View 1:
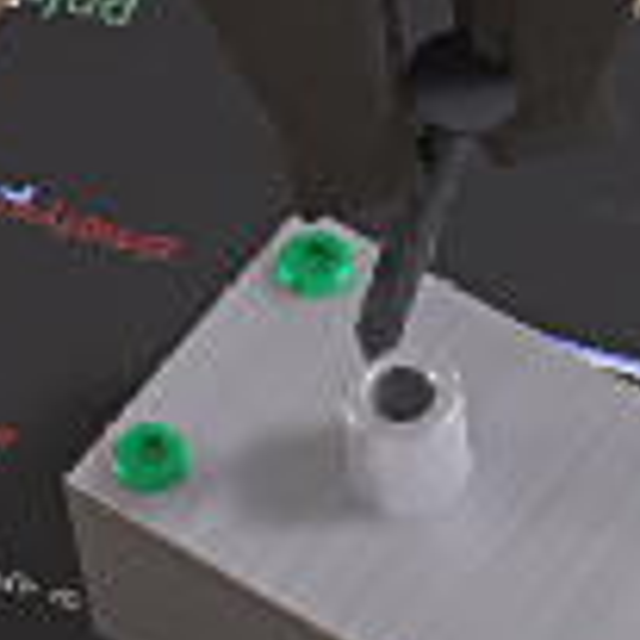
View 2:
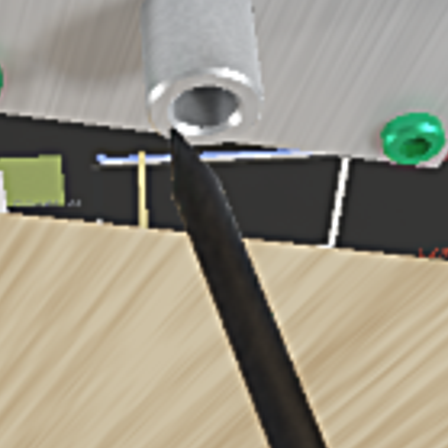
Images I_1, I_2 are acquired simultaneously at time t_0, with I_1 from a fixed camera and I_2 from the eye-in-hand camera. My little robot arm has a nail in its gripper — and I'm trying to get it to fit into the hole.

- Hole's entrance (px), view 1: (400, 391)
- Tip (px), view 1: (368, 360)
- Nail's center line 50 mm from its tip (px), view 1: (456, 104)
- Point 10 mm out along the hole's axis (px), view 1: (393, 325)
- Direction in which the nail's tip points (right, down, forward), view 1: [-0.16, 0.41, 0.90]
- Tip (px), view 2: (172, 129)
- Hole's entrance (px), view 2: (205, 111)
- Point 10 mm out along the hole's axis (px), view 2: (214, 201)
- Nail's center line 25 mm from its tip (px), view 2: (272, 382)
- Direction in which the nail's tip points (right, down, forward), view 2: [-0.32, -0.80, 0.50]
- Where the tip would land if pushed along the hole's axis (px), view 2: (170, 108)
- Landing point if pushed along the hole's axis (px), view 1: (370, 376)
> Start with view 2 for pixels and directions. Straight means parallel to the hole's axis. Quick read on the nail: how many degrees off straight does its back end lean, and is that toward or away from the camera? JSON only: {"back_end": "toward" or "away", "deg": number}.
{"back_end": "away", "deg": 6.3}
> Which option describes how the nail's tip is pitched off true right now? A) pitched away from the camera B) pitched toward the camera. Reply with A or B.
B
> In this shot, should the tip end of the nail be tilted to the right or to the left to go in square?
It should be tilted to the right.
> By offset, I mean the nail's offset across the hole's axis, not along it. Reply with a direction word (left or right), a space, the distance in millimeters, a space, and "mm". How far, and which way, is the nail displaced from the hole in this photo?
left 3 mm
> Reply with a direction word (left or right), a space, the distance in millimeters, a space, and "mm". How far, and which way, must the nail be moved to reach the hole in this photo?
right 3 mm
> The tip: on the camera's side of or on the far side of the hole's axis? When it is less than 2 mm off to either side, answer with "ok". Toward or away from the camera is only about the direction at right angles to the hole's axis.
ok
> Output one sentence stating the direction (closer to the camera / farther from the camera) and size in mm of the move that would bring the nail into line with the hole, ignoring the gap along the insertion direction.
Move it 1 mm farther from the camera.
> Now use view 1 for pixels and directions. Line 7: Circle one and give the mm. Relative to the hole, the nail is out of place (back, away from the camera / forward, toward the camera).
Back, away from the camera, 2 mm
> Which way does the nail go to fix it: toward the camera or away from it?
Toward the camera, 2 mm.
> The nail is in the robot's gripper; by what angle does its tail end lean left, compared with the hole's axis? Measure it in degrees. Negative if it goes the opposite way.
-10.8
